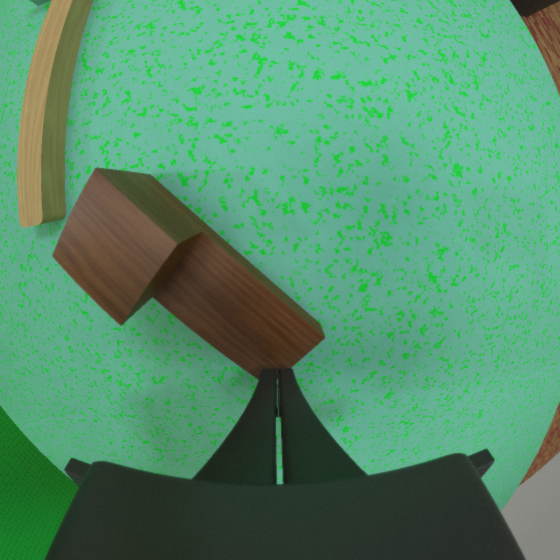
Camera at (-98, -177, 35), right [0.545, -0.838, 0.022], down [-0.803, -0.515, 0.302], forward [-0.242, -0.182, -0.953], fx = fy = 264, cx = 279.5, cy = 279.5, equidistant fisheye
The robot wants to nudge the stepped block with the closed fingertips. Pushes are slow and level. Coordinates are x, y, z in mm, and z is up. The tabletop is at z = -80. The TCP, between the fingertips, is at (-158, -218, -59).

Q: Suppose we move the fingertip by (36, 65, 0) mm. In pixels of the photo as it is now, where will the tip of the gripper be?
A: (182, 223)

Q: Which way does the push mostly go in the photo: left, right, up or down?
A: up

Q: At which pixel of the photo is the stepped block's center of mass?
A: (174, 268)

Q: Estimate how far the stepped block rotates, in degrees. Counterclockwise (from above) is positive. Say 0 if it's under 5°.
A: 11

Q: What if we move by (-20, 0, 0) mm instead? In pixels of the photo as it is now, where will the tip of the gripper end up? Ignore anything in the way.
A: (254, 400)

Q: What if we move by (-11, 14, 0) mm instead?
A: (238, 375)
